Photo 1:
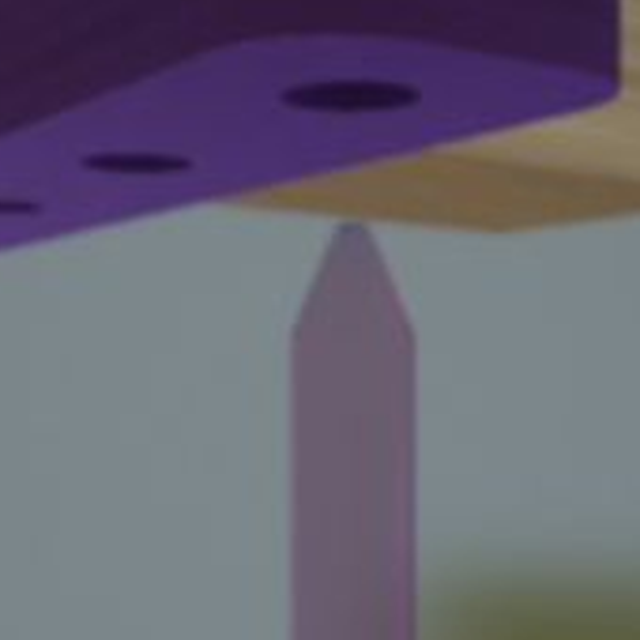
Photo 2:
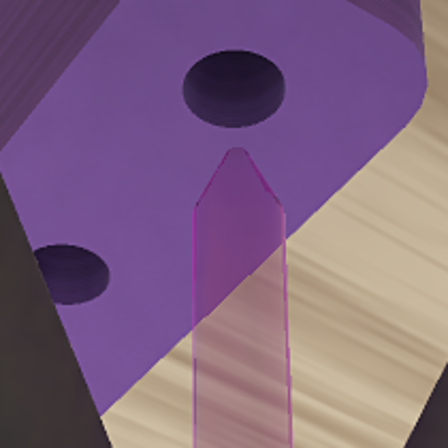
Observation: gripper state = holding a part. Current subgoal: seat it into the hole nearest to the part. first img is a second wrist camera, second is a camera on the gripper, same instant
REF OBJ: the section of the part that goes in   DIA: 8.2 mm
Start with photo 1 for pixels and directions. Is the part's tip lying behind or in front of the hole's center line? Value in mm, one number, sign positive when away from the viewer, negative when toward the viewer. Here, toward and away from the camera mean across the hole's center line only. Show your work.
Photo 1: tip at (352, 225), hole at (350, 97)
Photo 2: tip at (236, 155), hole at (234, 89)
Let g be the gap along the axis, d the offset away from photo 1's camera, and s the offset to the right in photo 1
s ≈ 0.1 mm
In photo 1 it looks 8.4 mm out along the axis: 0.98 g + 0.21 d = 8.4
In photo 2 it looks 5.6 mm out along the axis: 0.69 g + 0.72 d = 5.6
Solving: g = 8.7 mm, d = -0.5 mm
=> -0.5

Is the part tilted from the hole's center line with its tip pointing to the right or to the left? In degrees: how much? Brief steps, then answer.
Tip at (352, 225)
20 mm back along its center line: (352, 522)
If it were straight, that would be at (352, 522)
The difference has a component of 0.2 px to the right
At about 14.89 px/mm, that's 0.2 / 14.89 = 0.0 mm
Its tail end leans asin(0.0 / 20) = 0° that way
=> 0°
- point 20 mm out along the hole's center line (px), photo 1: (350, 393)
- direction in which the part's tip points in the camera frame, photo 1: [0.00, -1.00, 0.00]
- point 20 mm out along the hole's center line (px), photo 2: (237, 255)
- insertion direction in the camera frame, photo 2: [-0.01, -0.88, 0.48]
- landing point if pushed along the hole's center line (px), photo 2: (235, 85)
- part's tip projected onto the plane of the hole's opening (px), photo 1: (352, 95)
